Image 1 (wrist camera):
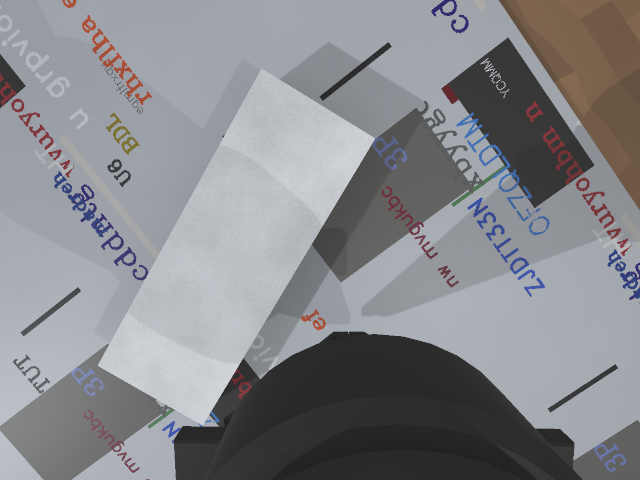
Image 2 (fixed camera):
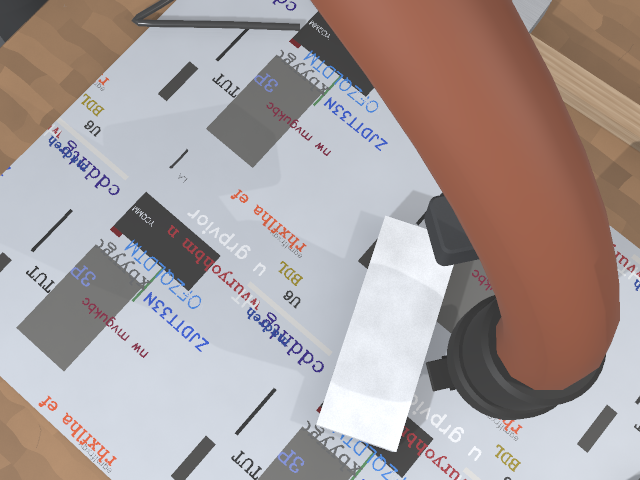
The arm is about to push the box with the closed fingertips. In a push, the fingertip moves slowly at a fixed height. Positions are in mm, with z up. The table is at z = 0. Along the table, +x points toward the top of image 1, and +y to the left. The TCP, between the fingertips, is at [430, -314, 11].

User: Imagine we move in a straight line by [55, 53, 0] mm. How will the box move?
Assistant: It slides, and turns counterclockwise by about 20° (seen from above).
